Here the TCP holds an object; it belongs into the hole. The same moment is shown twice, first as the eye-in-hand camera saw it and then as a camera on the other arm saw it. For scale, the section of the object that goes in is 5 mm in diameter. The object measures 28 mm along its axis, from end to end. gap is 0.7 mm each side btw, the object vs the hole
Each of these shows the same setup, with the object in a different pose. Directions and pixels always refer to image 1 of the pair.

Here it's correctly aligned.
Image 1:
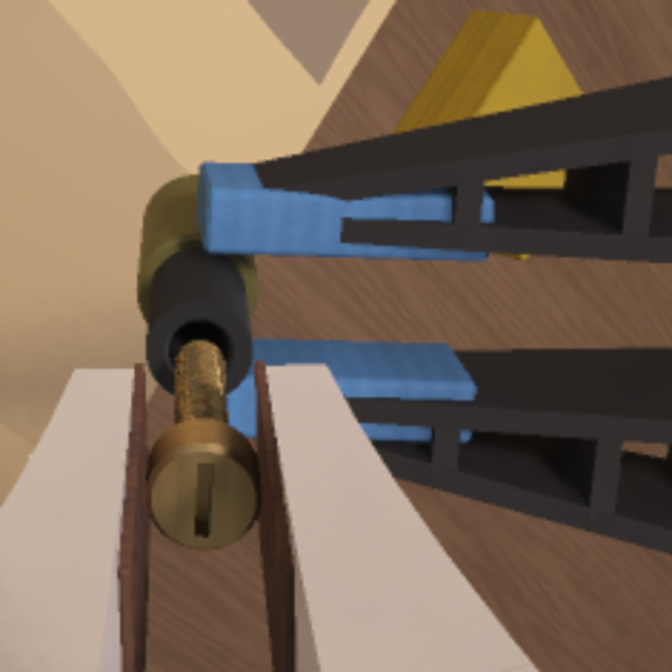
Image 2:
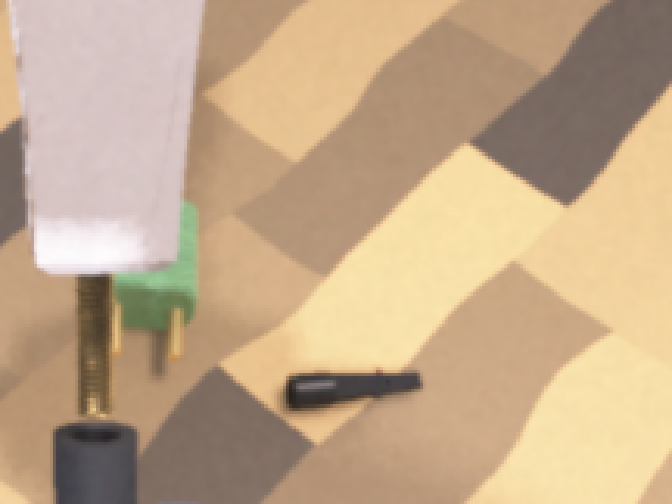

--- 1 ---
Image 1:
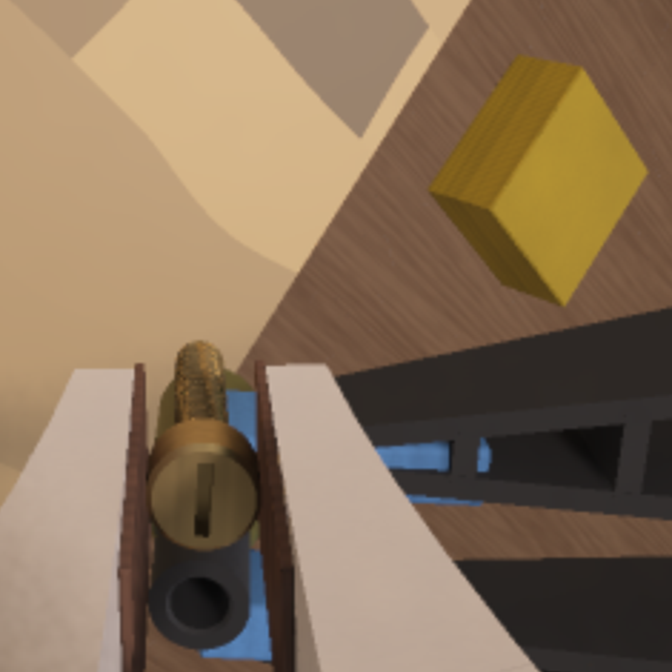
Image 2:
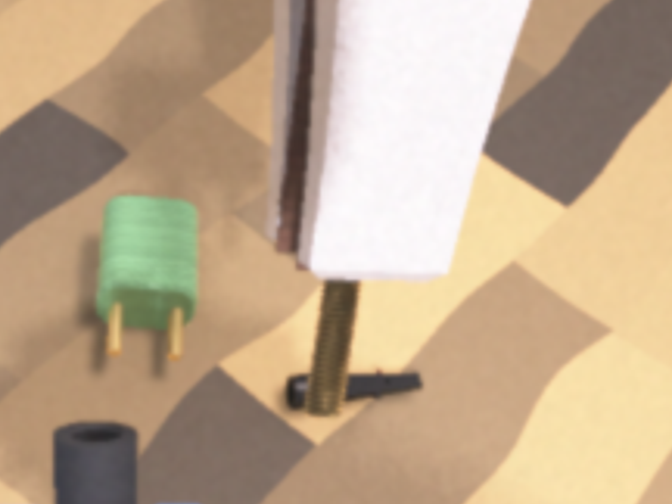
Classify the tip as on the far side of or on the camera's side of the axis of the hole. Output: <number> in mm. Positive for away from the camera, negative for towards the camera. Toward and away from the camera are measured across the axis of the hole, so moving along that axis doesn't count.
-29.4
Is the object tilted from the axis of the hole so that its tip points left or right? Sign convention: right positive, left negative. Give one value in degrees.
-2.5
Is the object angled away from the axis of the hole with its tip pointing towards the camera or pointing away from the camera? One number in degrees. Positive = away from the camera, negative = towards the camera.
3.2
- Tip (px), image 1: (199, 362)
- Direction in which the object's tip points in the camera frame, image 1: [0.04, -0.20, 0.98]

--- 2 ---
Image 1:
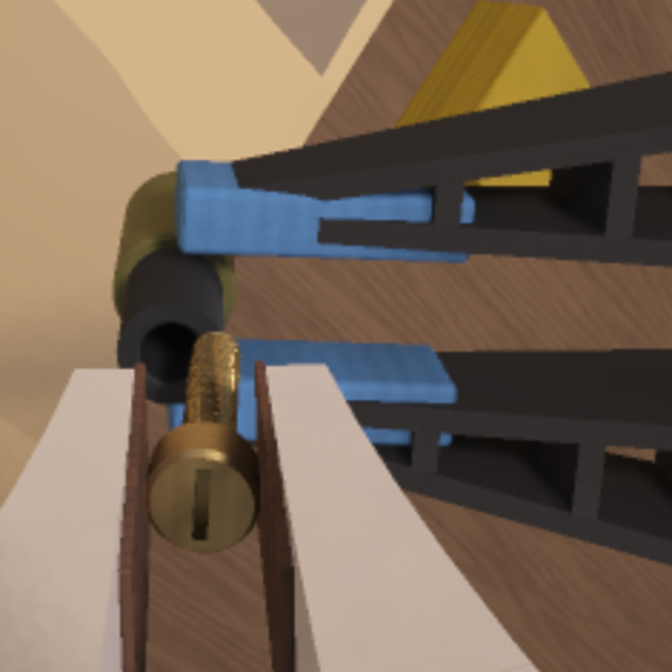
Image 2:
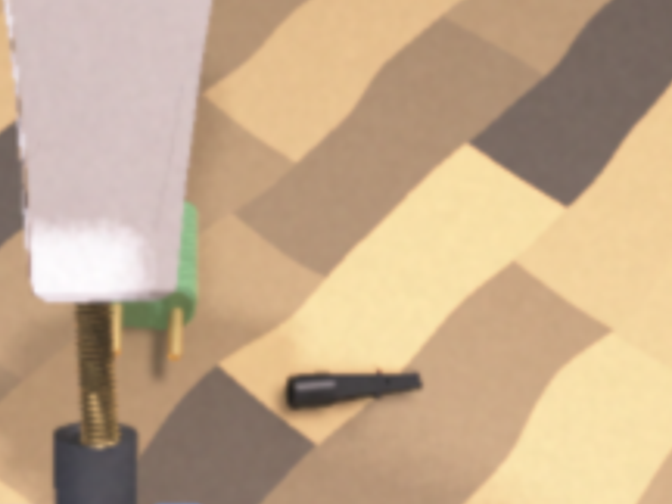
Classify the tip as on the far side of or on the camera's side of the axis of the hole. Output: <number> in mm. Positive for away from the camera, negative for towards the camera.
-0.4
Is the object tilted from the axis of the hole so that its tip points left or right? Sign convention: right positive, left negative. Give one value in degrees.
3.1
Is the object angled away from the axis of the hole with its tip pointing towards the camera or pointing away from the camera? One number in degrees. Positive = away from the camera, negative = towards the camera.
-2.5
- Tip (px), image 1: (216, 353)
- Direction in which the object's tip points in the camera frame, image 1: [0.10, -0.25, 0.96]

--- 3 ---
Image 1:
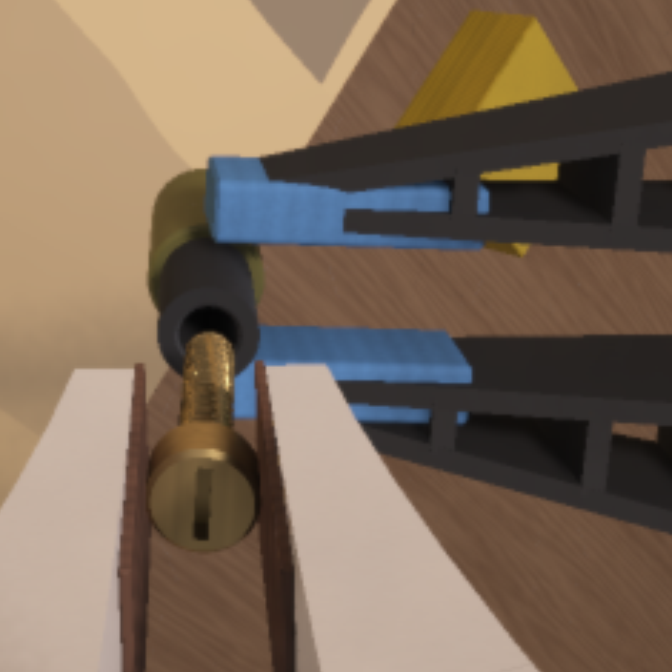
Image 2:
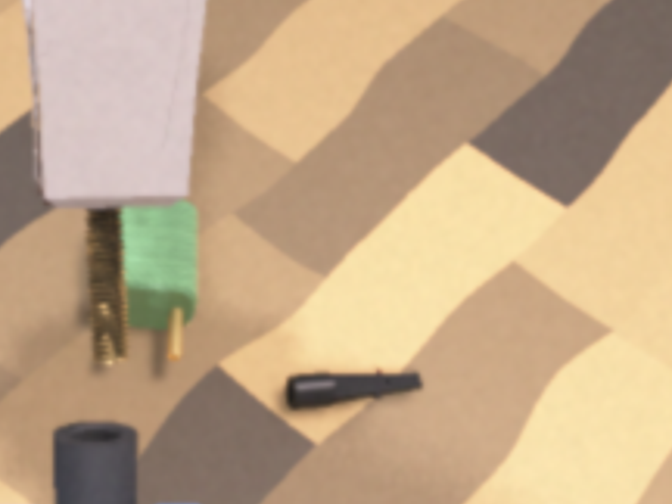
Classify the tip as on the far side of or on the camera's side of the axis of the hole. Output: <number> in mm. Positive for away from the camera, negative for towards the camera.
-2.0
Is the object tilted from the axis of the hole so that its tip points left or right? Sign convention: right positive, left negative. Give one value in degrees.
2.4
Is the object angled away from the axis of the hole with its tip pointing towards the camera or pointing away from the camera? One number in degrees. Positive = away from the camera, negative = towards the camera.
-2.6
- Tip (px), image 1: (209, 354)
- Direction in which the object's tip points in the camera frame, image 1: [0.08, -0.24, 0.97]
